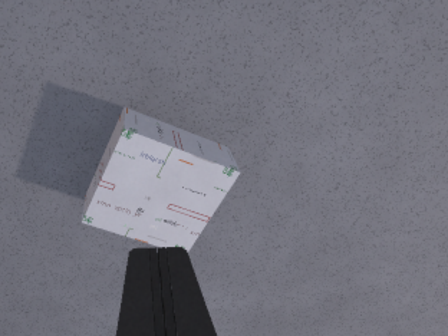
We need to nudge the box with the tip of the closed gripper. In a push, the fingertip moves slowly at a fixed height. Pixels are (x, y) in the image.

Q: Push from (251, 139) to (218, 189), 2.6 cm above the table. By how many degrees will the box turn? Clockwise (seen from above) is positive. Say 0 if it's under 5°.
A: 18
